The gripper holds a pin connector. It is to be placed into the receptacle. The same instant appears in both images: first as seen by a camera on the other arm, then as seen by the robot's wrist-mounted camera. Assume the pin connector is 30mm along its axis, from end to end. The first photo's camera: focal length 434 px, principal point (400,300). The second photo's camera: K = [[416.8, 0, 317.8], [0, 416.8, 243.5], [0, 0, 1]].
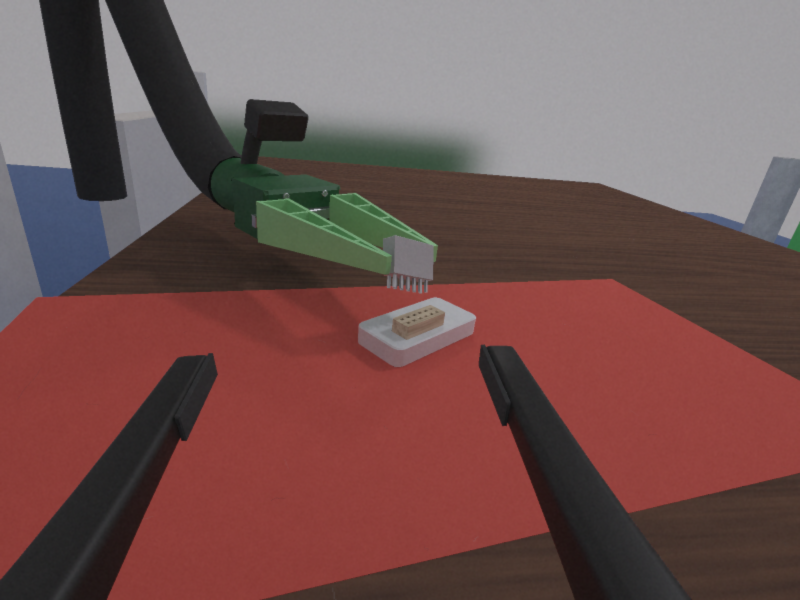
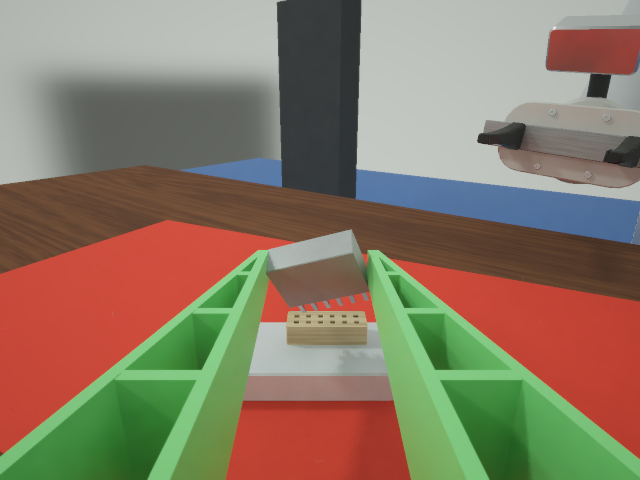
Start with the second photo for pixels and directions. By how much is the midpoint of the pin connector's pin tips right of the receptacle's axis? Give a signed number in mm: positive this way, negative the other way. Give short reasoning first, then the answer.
Lower end at (334,299), receptacle at (326,318)
Gap along the axis ≈ 13.7 mm
Pushed straight in, it lands at (334,330)
Its miss has a component of 8.0 px right
Scale that way ≈ 2.41 px/mm
Offset = 8.0 / 2.41 = 3.3 mm
=> 3.3

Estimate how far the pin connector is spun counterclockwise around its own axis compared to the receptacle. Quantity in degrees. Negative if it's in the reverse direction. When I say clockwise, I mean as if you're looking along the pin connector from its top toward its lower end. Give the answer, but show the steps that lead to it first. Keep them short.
Across its lower end, its midline runs from (302,306) to (368,293)
Matched to the receptacle, that would run from (302,308) to (367,290)
So it's rolled about 5° clockwise
=> -5

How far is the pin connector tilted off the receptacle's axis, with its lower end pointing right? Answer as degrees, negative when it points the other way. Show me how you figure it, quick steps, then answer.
Lower end at (334,299)
20 mm back along its center line: (317,268)
If it were straight, that would be at (335,252)
The difference has a component of 17.3 px left
At about 2.71 px/mm, that's 17.3 / 2.71 = 6.4 mm
Its top leans asin(6.4 / 20) = 19° that way, so its lower end points right
=> 19

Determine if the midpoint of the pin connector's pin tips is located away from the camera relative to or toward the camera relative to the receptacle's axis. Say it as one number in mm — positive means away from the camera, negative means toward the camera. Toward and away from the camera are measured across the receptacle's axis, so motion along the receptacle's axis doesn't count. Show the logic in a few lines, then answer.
The second photo: lower end at (334,299), receptacle at (326,318)
The first photo: lower end at (407,290), receptacle at (419,315)
Let g be the gap along the axis, d the offset away from the second photo's camera, and s the offset to the right in the second photo
s ≈ 3.3 mm
In the second photo it looks 7.4 mm out along the axis: 0.87 g + 0.49 d - 0.01 s = 7.4
In the first photo it looks 14.0 mm out along the axis: 0.9 g - 0.3 d - 0.33 s = 14.0
Solving: g = 13.7 mm, d = -9.2 mm
=> -9.2

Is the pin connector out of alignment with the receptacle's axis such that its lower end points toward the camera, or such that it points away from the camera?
away
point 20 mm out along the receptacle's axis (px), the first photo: (423,285)
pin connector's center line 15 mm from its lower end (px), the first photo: (408,265)
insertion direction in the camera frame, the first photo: [-0.09, 0.90, 0.42]
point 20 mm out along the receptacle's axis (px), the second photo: (326,275)
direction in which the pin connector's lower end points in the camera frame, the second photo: [0.33, 0.66, 0.68]
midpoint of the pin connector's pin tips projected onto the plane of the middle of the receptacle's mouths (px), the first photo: (405,310)

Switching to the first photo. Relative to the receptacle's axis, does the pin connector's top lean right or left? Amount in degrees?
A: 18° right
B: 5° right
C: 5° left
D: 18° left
C

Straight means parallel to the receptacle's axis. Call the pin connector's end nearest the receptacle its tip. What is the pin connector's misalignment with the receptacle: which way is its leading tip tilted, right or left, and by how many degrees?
Right, 5 degrees
